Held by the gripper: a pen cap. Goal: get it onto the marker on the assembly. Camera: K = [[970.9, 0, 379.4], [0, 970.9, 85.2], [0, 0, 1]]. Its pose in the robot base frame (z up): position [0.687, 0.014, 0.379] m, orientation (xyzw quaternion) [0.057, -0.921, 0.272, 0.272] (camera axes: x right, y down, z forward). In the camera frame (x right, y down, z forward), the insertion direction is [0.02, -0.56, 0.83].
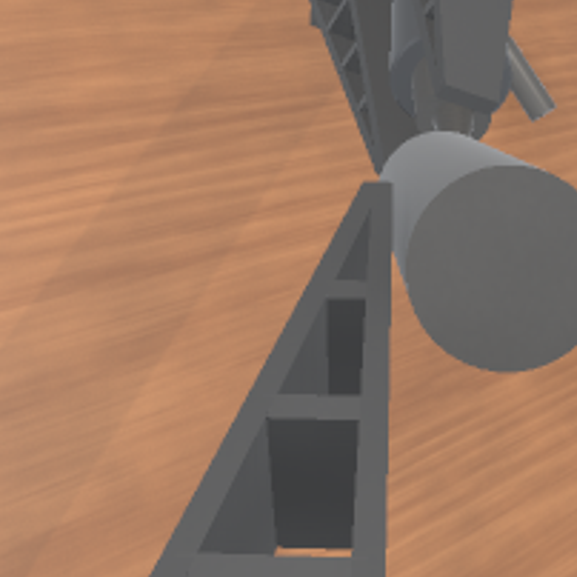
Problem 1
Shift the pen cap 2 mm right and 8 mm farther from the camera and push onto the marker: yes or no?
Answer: No. Tilt the pen cap's back end 7 degrees left and 33 degrees farther from the camera, pivoting on its leading end. Then make that move, and guide it straight on.
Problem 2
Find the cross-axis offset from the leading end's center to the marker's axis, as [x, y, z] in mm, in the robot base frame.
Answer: [-6.1, 3.2, -4.1]
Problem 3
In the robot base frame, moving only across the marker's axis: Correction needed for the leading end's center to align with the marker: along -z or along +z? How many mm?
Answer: -z, 4 mm
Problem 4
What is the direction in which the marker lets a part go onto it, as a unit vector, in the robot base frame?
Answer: [-0.27, -0.91, -0.31]
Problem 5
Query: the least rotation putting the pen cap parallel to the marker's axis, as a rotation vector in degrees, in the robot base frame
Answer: [-30, 4, 15]
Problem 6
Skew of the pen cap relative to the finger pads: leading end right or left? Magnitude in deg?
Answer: Left, 4 degrees
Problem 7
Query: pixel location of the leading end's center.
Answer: [441, 194]
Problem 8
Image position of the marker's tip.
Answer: [455, 146]
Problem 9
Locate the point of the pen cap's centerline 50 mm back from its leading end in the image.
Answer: [505, 264]
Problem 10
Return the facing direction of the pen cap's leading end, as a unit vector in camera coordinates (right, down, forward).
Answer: [-0.05, -0.01, 1.00]
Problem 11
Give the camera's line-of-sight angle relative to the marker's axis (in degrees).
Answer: 38 degrees
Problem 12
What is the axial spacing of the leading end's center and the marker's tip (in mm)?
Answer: 20 mm
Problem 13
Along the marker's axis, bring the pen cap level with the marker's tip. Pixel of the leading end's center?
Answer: [437, 109]
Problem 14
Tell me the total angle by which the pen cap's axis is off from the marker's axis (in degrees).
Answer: 34 degrees
